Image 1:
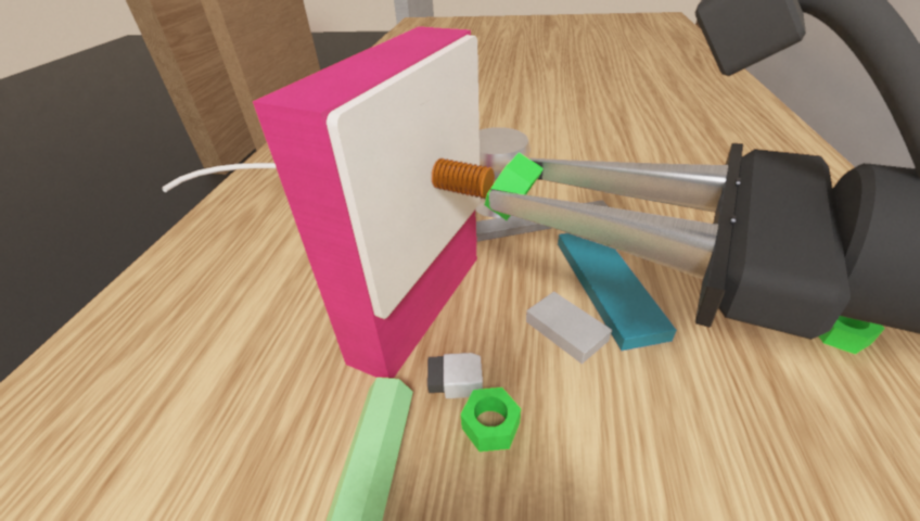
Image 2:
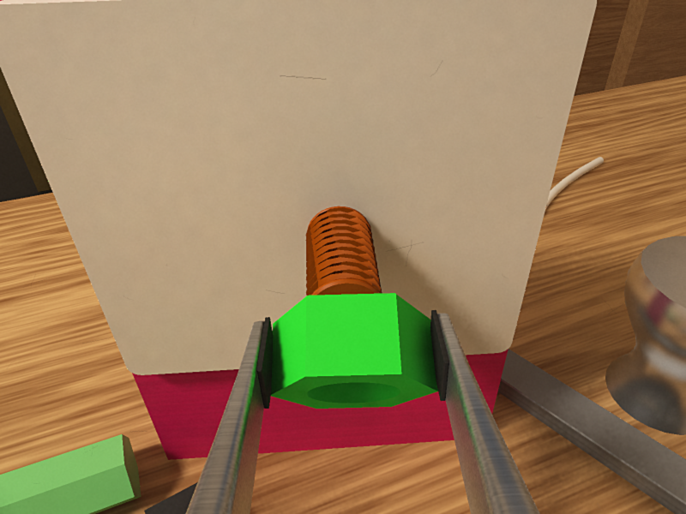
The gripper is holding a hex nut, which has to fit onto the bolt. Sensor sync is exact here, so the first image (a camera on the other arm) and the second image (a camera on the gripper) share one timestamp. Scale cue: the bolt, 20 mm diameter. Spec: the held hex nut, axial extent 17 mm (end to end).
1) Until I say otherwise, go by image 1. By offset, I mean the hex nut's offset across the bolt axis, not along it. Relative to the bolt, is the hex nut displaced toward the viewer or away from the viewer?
Toward the viewer
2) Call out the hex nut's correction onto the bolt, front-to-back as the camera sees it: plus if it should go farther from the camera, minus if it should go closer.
+1.2 mm
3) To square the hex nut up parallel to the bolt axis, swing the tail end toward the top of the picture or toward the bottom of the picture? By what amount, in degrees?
Up, 23°
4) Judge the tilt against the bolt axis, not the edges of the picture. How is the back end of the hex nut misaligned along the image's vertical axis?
Tilted down
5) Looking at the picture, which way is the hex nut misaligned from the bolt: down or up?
Up
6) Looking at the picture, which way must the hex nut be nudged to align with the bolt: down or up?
Down
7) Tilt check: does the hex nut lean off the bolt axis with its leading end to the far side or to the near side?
Near side
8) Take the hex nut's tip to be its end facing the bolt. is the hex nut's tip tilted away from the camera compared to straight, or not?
no
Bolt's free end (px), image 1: [488, 183]
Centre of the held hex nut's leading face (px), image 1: [500, 179]
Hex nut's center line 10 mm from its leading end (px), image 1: [514, 188]
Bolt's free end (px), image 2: [345, 310]
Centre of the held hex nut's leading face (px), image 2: [351, 320]
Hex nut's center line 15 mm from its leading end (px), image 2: [353, 384]
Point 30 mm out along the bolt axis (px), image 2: [354, 411]
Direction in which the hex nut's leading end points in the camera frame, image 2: [-0.02, -0.89, 0.45]
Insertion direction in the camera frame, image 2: [-0.06, -0.61, 0.79]
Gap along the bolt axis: 7.4 mm
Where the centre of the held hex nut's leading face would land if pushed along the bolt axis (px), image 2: [349, 299]
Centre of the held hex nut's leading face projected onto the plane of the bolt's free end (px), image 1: [489, 176]
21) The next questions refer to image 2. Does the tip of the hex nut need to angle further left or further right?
Further left
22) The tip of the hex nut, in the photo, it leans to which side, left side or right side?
right
